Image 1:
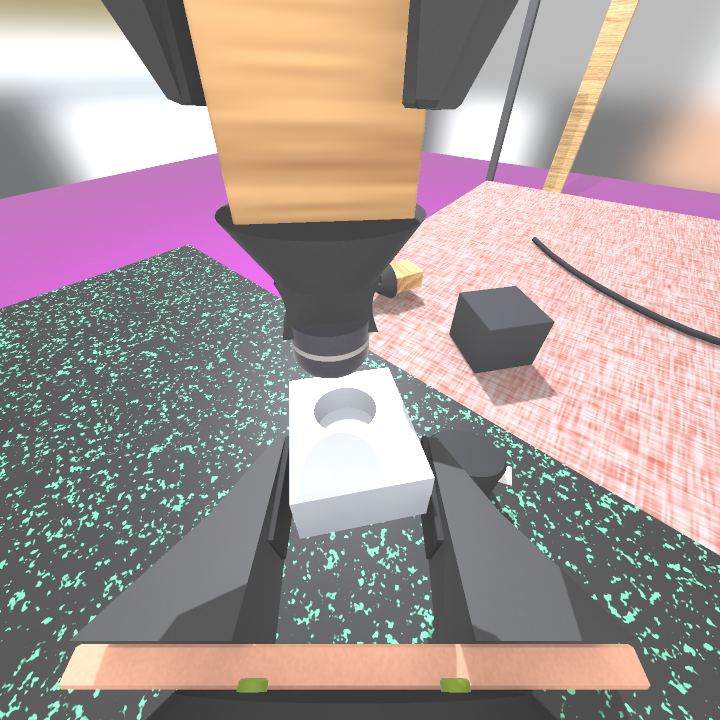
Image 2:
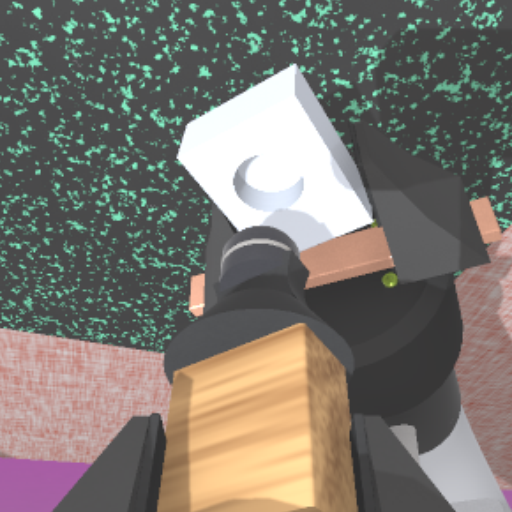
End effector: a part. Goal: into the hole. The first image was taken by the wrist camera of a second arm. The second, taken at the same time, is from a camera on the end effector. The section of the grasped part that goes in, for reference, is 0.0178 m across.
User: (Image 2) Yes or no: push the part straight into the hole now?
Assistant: No. Swing the part's rear end 3° left, pivoting on its tip. Move the part 4 mm closer to the camera. Then guide it straight in.
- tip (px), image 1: [331, 357]
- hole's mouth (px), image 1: [345, 408]
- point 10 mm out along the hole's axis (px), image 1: [343, 382]
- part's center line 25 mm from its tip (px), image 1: [325, 253]
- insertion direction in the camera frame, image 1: [0.03, 0.80, 0.60]
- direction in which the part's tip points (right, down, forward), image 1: [-0.01, 0.78, 0.62]
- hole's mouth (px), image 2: [268, 184]
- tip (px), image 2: [261, 251]
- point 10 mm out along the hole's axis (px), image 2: [266, 208]
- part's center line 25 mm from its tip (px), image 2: [259, 337]
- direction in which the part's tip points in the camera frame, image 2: [-0.02, -0.70, 0.71]
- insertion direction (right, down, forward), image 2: [0.03, -0.70, 0.72]
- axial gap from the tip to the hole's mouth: 21 mm
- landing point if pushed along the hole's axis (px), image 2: [266, 196]
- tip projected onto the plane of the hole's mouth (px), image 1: [337, 417]
